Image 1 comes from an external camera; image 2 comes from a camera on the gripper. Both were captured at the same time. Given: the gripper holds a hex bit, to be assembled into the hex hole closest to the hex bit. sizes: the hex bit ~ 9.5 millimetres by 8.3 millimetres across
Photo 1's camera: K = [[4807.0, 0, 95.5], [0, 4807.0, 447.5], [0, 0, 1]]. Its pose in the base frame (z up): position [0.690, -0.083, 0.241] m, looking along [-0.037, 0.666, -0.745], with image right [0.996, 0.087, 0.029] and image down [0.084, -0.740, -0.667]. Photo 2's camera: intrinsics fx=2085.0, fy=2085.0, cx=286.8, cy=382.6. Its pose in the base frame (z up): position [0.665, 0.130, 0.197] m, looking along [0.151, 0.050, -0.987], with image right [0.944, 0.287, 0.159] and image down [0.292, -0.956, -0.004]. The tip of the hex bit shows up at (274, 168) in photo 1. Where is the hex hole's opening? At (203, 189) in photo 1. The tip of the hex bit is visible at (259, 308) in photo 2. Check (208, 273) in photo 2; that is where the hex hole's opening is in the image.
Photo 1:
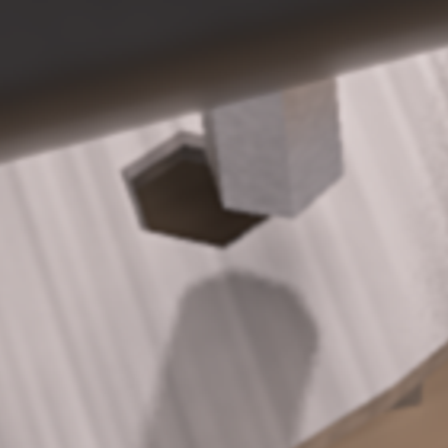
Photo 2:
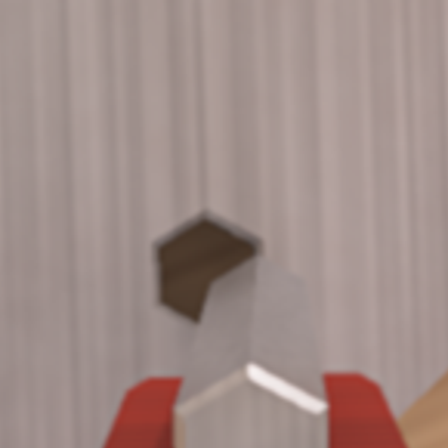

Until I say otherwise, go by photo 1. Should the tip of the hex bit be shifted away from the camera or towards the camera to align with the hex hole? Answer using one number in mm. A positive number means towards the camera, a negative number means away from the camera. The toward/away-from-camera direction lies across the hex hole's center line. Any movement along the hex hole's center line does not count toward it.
-2.0
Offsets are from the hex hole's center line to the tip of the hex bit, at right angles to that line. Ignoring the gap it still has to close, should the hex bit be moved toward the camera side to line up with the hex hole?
No
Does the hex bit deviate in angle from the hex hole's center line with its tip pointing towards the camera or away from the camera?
Away
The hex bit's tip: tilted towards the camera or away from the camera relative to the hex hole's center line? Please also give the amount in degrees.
Away, 10.7°
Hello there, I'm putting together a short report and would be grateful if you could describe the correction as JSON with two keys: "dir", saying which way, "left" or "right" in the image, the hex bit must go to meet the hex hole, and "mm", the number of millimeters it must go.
{"dir": "left", "mm": 4.7}
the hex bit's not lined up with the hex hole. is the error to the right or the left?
to the right
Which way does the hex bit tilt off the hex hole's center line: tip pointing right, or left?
Right
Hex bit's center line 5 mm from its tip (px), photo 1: (270, 124)
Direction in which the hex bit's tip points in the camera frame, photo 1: [0.09, 0.52, 0.85]
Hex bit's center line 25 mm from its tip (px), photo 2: (257, 344)
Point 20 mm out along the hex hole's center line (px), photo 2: (239, 259)
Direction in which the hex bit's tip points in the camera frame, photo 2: [-0.01, -0.14, 0.99]
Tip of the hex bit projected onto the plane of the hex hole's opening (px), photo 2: (252, 310)
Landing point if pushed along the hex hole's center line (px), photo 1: (271, 215)
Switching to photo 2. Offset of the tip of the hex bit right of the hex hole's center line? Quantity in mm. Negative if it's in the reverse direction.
4.0
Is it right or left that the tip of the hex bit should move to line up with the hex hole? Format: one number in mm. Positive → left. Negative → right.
4.0
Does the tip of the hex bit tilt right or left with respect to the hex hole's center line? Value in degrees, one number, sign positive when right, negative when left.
8.7
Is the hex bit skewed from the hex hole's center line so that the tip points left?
No
